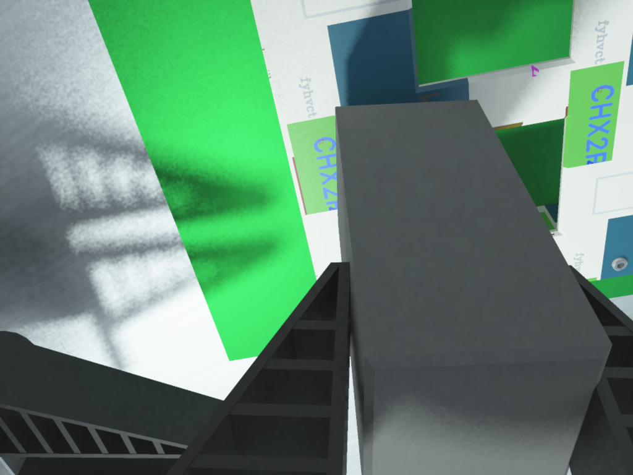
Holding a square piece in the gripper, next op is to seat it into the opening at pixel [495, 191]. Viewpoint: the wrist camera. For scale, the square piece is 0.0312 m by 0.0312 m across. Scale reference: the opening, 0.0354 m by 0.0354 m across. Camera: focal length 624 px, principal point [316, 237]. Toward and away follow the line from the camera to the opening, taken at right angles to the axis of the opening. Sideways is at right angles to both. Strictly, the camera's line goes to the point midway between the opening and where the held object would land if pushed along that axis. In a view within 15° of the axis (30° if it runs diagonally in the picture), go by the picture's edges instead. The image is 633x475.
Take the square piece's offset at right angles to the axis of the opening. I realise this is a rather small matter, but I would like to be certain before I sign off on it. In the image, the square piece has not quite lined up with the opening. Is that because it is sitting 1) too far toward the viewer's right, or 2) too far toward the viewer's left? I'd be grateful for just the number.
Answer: 2
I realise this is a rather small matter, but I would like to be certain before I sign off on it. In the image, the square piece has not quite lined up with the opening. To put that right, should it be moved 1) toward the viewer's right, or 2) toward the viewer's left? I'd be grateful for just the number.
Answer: 1
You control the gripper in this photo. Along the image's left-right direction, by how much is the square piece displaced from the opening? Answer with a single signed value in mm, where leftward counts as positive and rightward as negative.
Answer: +17.9 mm
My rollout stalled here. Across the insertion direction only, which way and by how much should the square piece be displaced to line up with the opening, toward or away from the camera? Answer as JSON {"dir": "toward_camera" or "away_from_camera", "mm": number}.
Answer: {"dir": "away_from_camera", "mm": 25.7}
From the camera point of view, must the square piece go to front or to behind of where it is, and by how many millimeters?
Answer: To behind, 25.7 mm
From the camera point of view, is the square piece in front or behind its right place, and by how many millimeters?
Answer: In front, 25.7 mm
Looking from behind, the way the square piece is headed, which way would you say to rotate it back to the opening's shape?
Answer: Counterclockwise.
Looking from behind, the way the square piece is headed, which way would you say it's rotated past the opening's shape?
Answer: Clockwise.
